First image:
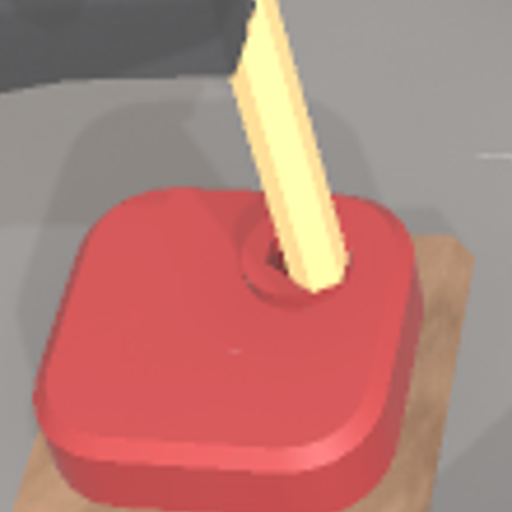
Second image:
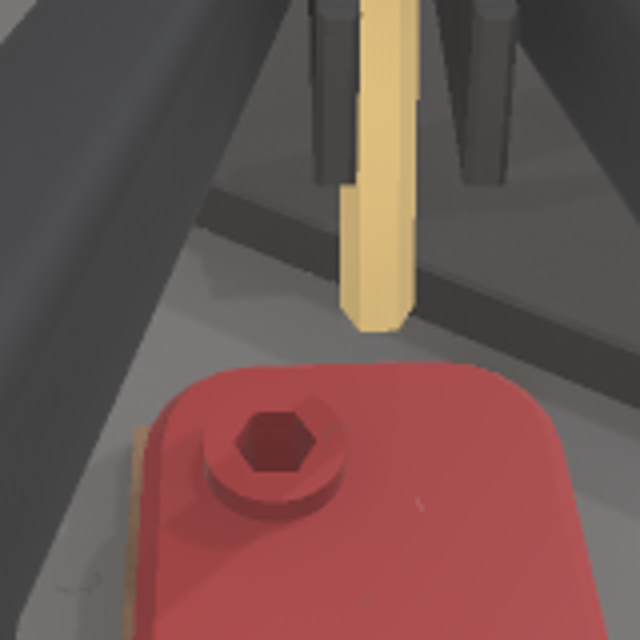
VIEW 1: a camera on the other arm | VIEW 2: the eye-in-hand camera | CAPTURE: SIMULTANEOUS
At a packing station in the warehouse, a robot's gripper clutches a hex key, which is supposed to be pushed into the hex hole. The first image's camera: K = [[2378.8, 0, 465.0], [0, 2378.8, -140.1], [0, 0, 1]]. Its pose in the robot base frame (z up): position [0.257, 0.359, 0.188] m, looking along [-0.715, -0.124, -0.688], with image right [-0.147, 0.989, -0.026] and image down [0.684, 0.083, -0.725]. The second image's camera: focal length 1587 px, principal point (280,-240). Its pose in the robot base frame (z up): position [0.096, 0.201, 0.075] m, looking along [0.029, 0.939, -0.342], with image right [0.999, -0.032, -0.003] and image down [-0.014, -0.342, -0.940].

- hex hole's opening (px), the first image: (295,251)
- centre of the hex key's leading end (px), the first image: (320,270)
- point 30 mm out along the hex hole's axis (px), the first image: (249,72)
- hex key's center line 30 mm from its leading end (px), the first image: (263,77)
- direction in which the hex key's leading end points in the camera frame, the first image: [0.15, 0.75, 0.65]
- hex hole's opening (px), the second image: (275,441)
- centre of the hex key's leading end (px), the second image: (377,309)
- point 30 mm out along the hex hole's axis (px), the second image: (274,166)
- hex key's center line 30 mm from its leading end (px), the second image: (377,34)
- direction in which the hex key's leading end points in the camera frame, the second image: [0.03, 0.89, 0.46]
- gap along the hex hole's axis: 9.0 mm
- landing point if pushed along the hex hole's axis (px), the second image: (374,385)
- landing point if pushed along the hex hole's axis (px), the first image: (332,321)
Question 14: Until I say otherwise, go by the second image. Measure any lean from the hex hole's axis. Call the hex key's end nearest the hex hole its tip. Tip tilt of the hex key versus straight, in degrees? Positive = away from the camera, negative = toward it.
+2°
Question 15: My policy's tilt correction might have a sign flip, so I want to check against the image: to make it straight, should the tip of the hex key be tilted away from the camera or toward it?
The tip should be tilted toward the camera.
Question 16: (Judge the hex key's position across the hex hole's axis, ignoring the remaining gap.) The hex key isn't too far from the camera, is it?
Yes, it is.
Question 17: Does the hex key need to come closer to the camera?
Yes.
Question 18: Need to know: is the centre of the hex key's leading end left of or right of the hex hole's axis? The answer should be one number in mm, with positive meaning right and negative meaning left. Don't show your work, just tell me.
8.7
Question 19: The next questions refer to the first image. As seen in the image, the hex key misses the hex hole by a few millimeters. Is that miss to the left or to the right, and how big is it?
To the right, 2.0 mm
